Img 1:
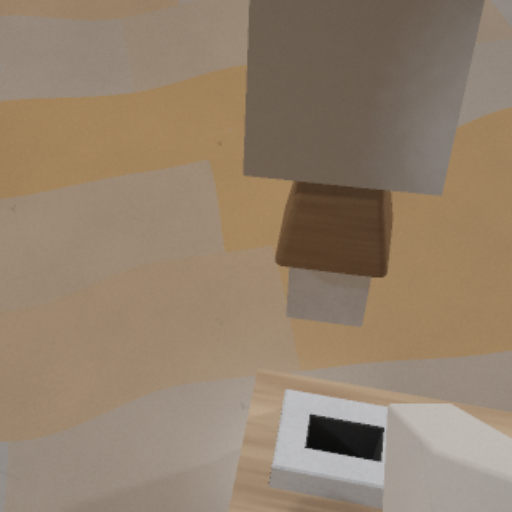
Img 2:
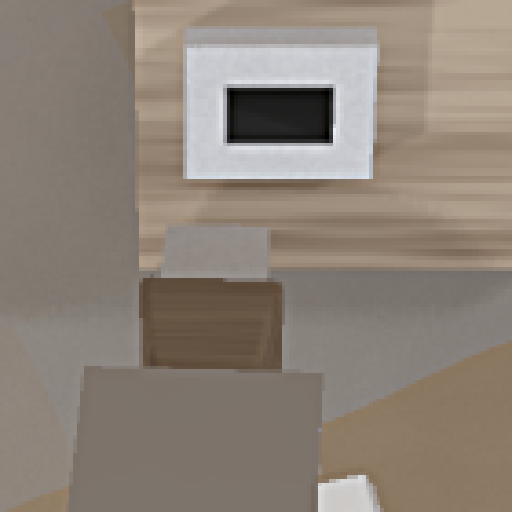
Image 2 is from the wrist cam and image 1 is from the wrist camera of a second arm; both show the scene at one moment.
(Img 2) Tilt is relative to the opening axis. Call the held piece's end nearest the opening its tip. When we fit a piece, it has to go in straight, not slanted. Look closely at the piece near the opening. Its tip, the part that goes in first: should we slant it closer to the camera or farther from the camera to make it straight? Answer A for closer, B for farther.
B

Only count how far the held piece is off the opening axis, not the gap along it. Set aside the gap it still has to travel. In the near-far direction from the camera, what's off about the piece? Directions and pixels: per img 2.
It's too far from the camera.

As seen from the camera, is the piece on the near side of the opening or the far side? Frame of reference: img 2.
far

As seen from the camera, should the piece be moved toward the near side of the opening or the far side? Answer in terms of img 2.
near

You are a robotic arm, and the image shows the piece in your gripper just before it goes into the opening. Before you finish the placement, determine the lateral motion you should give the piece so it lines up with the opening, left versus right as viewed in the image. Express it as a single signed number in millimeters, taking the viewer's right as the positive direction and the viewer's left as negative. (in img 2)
+8 mm

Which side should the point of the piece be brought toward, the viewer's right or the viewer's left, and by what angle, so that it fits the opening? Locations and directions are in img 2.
The viewer's left, 3°

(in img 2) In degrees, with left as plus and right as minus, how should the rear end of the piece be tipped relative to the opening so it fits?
-3°
